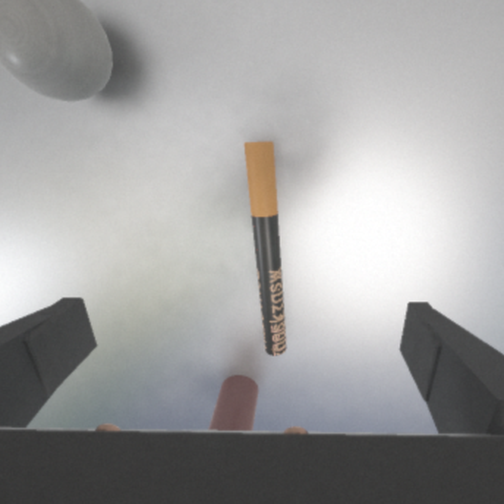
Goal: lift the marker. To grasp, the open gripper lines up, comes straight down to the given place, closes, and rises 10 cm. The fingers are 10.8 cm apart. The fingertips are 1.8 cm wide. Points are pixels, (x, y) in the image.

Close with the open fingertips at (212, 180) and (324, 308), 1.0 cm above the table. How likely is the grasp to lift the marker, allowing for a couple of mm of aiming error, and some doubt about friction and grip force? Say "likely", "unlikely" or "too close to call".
too close to call
